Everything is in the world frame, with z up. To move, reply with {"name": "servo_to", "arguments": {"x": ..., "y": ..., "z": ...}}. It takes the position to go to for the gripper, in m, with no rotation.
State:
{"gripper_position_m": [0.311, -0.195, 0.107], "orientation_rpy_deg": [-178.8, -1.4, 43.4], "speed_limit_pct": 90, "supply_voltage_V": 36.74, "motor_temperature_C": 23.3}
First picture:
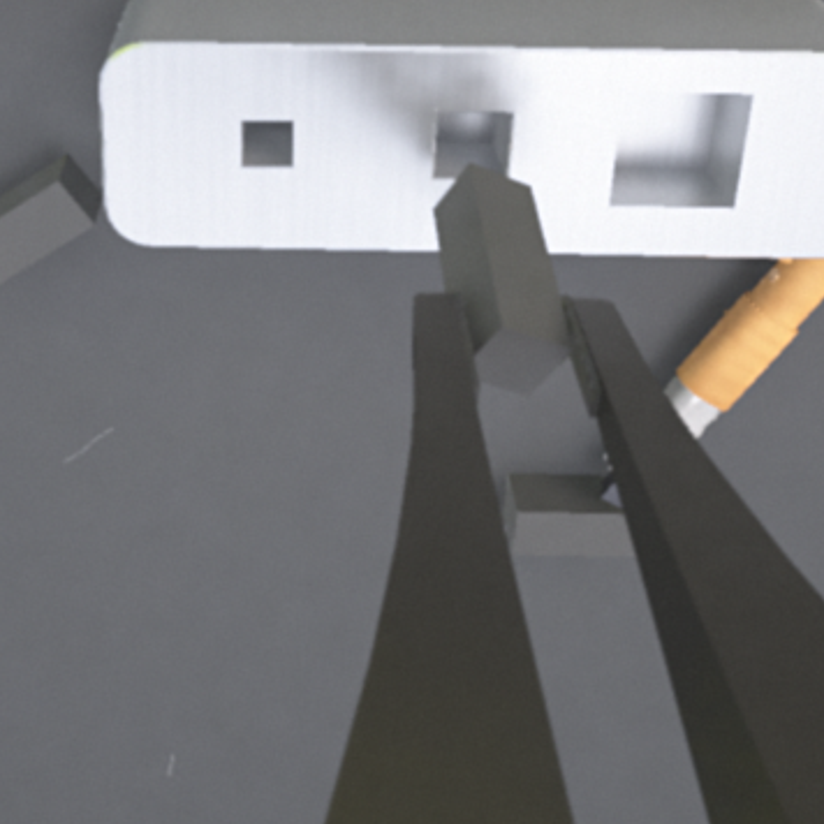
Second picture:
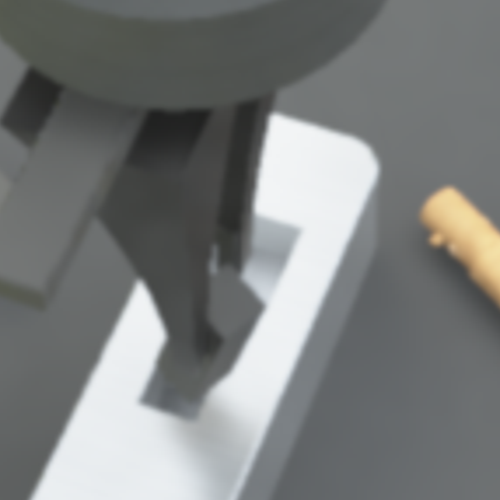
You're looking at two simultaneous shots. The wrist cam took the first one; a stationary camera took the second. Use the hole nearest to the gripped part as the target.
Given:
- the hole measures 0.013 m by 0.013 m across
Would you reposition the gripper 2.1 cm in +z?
{"name": "servo_to", "arguments": {"x": 0.311, "y": -0.195, "z": 0.128}}
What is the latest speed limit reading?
90%
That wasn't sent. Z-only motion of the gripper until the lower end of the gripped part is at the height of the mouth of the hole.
{"name": "servo_to", "arguments": {"x": 0.311, "y": -0.195, "z": 0.097}}
